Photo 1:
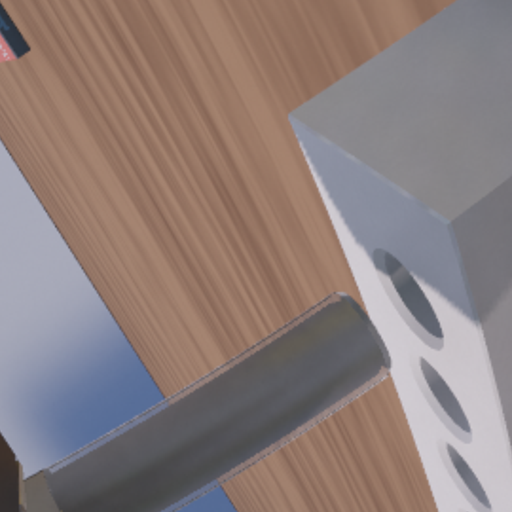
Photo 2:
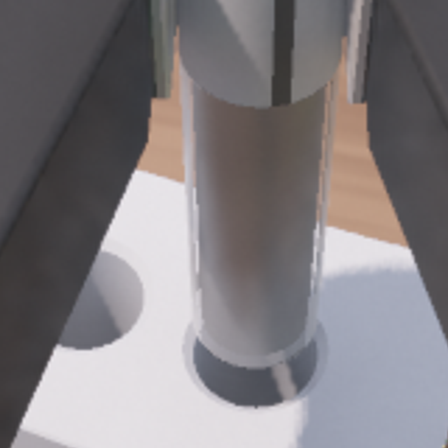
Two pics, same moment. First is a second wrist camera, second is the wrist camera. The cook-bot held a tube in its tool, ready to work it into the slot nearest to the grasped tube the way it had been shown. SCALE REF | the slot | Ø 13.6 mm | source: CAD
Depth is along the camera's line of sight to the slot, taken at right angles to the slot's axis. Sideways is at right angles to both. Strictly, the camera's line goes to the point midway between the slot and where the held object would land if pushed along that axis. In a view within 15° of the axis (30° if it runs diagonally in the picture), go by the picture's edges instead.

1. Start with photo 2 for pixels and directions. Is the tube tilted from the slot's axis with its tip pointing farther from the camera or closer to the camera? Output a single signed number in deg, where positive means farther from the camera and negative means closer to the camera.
0
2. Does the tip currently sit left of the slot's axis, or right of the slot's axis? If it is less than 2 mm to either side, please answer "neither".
neither
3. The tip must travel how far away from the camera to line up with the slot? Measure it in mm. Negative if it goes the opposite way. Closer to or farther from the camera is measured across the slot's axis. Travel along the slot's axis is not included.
0.1
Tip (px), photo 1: (365, 330)
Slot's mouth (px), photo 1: (407, 299)
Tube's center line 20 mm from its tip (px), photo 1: (233, 417)
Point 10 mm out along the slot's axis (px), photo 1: (344, 343)
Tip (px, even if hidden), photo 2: (254, 318)
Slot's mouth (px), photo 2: (255, 348)
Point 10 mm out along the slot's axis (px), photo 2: (256, 302)
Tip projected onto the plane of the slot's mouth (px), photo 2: (254, 349)
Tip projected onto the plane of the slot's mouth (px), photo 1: (408, 300)
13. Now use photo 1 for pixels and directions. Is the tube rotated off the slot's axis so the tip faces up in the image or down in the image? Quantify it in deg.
0°
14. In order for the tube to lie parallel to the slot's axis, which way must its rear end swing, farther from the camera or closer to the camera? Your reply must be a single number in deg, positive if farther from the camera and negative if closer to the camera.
0
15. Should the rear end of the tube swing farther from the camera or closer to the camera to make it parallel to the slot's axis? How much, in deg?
0°
